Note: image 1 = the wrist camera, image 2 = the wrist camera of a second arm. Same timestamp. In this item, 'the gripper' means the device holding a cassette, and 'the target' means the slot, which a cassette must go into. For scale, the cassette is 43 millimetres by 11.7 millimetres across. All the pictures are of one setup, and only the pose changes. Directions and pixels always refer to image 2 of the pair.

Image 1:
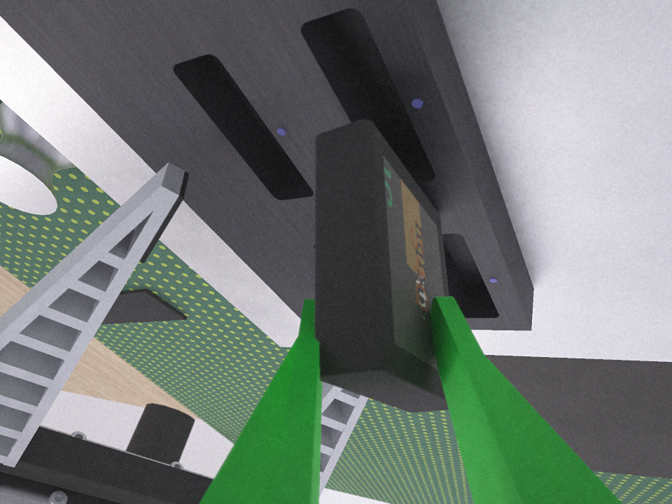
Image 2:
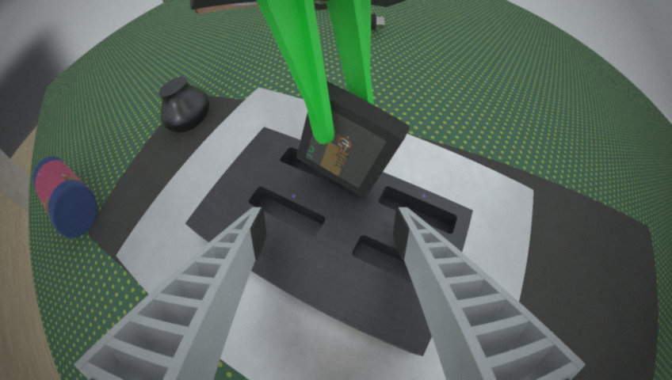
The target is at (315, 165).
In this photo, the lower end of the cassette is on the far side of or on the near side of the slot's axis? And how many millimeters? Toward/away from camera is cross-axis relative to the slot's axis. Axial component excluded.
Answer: 9.5 mm to the near side
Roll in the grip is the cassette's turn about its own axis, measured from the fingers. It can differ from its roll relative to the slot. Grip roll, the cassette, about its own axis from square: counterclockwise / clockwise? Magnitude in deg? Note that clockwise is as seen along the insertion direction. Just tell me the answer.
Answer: 27.0° counterclockwise
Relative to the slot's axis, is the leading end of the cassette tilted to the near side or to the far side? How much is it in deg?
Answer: 0.8° to the near side
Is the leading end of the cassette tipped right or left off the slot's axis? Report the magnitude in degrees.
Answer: 16.8° left
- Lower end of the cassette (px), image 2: (334, 171)
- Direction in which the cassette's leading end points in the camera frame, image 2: [-0.25, 0.54, 0.81]

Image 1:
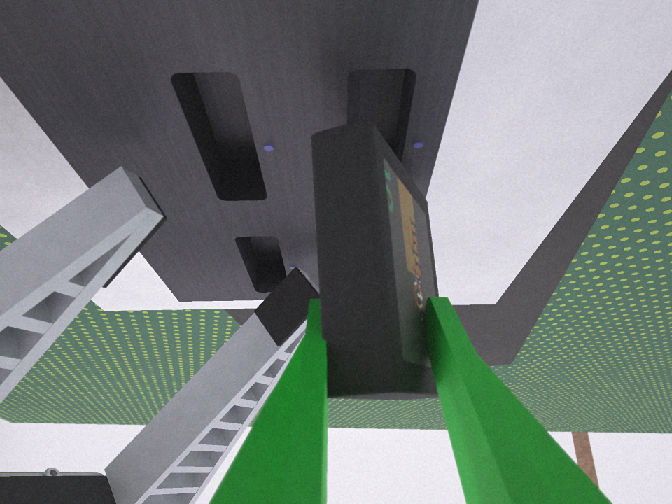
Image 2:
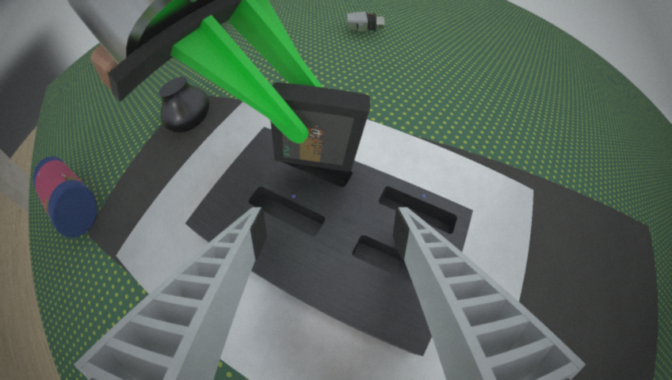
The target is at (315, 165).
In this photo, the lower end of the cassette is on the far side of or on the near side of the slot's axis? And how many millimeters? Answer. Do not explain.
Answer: 0.0 mm
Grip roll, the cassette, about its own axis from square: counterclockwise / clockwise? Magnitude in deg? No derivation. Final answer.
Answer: 22.2° counterclockwise
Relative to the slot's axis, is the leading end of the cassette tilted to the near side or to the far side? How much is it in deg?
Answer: 2.7° to the far side
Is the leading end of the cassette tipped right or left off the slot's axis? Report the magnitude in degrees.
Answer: 8.1° left
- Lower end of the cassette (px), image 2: (313, 158)
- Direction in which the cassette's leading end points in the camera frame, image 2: [-0.11, 0.50, 0.86]
